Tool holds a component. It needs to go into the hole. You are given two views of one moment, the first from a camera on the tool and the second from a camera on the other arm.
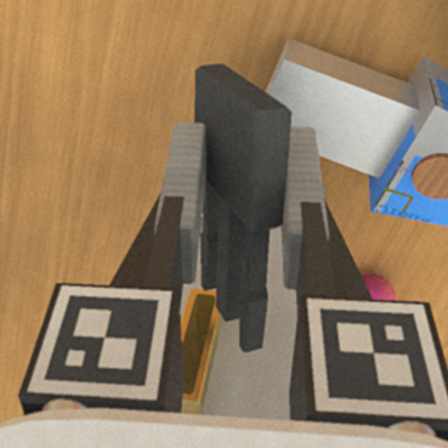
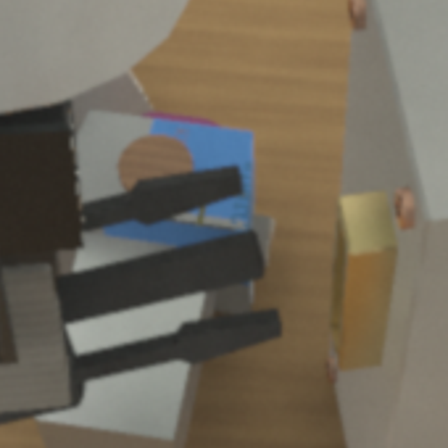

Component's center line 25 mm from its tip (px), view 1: [233, 210]
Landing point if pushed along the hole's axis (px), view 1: [229, 341]

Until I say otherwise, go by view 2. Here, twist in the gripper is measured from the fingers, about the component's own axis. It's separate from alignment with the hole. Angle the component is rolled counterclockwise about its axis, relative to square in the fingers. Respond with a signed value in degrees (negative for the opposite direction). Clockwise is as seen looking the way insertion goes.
26
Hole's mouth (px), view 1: [194, 339]
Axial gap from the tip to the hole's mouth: 8.6 mm
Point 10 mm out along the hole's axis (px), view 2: [260, 302]
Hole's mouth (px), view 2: [337, 290]
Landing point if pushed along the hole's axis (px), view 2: [326, 243]
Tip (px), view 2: [261, 252]

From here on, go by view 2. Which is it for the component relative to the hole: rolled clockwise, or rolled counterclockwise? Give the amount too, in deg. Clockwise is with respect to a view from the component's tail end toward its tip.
34 deg counterclockwise

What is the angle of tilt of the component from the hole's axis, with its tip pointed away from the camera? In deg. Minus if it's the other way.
-9

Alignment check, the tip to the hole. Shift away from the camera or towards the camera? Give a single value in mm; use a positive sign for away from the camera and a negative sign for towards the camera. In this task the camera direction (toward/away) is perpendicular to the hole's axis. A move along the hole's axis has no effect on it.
-4.9

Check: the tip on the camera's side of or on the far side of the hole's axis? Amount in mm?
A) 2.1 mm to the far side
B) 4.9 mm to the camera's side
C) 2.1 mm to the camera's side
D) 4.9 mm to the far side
D
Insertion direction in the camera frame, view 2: [0.99, -0.15, 0.05]
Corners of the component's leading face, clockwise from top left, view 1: [200, 284], [217, 280], [263, 347], [243, 353]
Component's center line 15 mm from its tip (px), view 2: [150, 279]
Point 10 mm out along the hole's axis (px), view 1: [193, 307]
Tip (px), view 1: [229, 313]

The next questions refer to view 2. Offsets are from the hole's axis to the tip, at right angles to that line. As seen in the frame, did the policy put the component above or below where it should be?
Above

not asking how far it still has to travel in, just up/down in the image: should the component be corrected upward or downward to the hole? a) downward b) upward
a

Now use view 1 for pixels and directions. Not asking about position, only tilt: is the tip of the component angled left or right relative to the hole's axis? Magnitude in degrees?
3 deg left

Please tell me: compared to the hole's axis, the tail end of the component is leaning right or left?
Right
